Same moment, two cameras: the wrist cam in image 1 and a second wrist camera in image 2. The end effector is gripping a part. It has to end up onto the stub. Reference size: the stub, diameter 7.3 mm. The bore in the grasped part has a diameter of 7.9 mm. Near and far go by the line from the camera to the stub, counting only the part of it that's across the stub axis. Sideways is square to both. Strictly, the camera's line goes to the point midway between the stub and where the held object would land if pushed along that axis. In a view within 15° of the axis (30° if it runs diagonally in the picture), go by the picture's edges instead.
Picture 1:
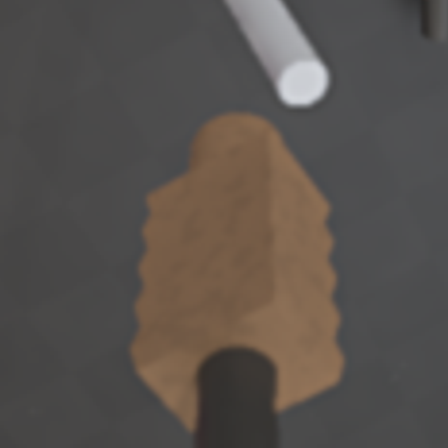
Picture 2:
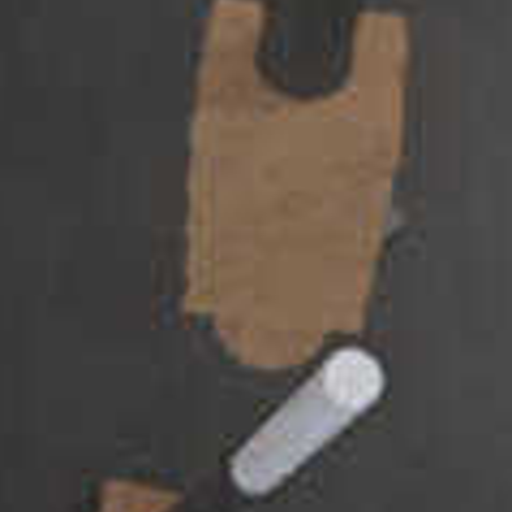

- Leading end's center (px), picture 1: [238, 153]
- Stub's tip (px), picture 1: [303, 83]
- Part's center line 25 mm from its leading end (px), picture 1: [238, 259]
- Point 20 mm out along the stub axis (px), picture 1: [348, 158]
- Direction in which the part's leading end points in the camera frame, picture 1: [0.10, -0.50, 0.86]
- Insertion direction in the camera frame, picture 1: [-0.17, -0.51, 0.84]
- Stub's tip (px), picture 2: [352, 378]
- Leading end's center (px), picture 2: [271, 319]
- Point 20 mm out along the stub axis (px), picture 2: [405, 328]
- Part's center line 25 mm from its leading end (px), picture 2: [287, 198]
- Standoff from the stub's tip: 7.9 mm
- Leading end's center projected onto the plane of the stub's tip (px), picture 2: [255, 339]
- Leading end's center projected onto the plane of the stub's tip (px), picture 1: [223, 123]

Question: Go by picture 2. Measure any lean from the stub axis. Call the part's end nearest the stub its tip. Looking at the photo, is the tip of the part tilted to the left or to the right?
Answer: To the right.

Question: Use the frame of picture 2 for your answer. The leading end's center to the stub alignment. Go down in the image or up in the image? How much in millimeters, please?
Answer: 4.4 mm down

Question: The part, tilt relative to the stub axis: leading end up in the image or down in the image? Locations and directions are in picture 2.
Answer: Down

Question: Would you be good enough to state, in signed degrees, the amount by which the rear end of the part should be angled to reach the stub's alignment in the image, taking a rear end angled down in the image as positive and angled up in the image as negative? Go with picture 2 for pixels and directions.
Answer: +12°
